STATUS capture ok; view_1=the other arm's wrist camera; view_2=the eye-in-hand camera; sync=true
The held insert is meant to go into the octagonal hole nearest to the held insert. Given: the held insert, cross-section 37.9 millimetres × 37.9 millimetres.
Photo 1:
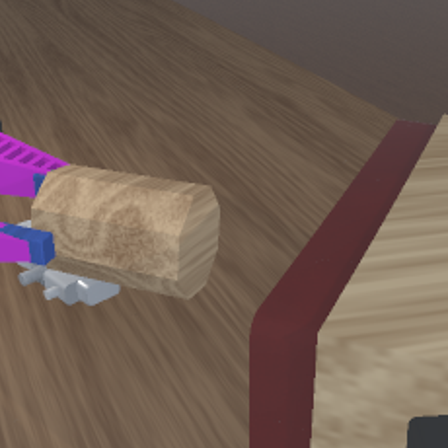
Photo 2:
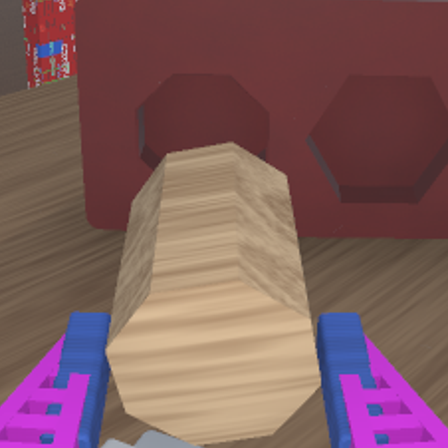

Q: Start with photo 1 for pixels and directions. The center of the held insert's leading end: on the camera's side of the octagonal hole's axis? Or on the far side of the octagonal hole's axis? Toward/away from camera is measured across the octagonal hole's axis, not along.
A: camera's side

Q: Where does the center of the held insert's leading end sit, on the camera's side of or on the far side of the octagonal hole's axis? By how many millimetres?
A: camera's side, 9 mm

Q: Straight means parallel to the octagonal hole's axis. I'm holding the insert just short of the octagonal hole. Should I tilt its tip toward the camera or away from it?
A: Toward the camera.

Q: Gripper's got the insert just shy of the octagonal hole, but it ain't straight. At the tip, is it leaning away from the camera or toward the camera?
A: Away

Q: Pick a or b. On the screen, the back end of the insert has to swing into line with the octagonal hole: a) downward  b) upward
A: b

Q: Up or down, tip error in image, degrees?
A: Up 2°
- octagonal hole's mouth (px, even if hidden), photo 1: (363, 275)
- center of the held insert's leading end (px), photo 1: (199, 242)
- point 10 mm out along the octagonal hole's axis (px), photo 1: (335, 269)
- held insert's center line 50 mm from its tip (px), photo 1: (77, 219)
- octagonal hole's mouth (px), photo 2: (201, 137)
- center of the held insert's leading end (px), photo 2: (214, 217)
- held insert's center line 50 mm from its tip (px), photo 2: (214, 342)
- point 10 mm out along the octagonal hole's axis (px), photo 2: (199, 150)
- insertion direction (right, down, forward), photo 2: [0.07, -0.31, 0.95]
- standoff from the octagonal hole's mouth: 58 mm
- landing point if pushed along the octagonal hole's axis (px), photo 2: (228, 124)
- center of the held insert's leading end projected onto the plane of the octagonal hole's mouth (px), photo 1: (358, 275)

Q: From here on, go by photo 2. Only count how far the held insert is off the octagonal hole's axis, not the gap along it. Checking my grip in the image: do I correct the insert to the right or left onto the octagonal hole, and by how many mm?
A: Left, 7 mm

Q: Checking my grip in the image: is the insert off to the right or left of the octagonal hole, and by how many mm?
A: Right, 7 mm

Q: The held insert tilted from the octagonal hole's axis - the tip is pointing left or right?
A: left

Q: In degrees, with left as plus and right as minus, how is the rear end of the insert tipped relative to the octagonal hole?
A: -4°
